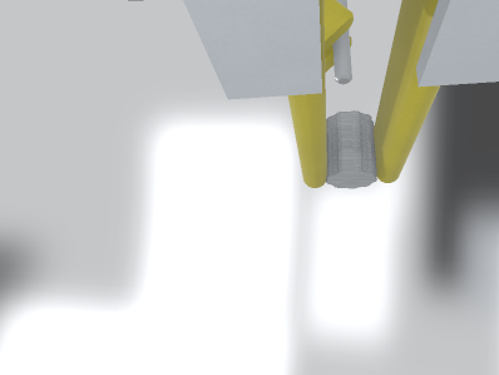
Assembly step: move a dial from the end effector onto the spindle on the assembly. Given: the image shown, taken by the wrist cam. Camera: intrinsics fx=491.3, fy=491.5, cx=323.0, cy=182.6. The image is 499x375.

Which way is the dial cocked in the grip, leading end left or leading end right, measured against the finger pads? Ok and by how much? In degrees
right, 3°
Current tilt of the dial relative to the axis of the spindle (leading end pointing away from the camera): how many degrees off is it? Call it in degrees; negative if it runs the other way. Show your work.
If it were straight, the dial would be seen about 65° from end-on
It's seen about 63° from end-on
Its back end leans 65 - 63 = 2° towards the camera, so its leading end points away from the camera
Answer: 2
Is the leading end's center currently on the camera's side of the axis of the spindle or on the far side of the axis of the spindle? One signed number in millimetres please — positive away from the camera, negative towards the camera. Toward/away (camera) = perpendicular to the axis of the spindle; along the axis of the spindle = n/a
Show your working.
Leading end at (349, 121), spindle at (343, 81)
Gap along the axis ≈ 15.8 mm
Pushed straight on, it lands at (346, 82)
Its miss has a component of 1.0 px away from the camera
Scale that way ≈ 1.38 px/mm
Offset = 1.0 / 1.38 = 0.7 mm
Answer: 0.7
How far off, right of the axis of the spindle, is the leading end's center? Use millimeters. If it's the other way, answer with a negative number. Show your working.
Leading end at (349, 121), spindle at (343, 81)
Gap along the axis ≈ 15.8 mm
Pushed straight on, it lands at (346, 82)
Its miss has a component of 2.8 px right
Scale that way ≈ 2.75 px/mm
Offset = 2.8 / 2.75 = 1.0 mm
Answer: 1.0
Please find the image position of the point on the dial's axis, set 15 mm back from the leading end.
(350, 161)
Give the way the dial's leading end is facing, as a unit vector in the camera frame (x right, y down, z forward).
[-0.02, -0.94, 0.34]
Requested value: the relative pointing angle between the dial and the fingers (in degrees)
87°
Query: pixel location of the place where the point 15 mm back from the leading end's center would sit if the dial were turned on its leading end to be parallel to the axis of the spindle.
(351, 161)
